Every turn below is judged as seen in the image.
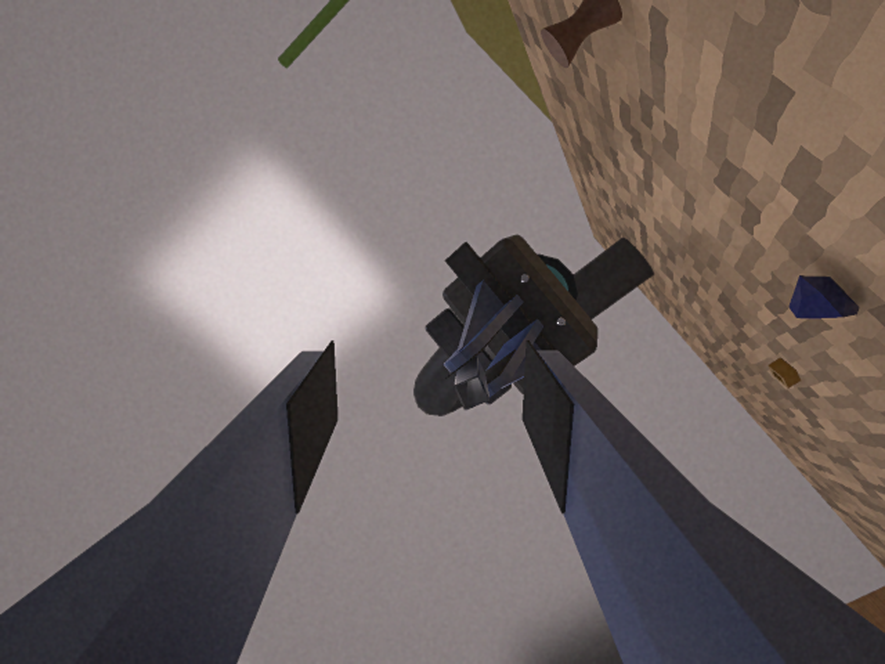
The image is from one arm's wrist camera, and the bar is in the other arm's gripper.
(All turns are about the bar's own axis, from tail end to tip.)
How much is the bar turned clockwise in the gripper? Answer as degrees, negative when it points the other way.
15
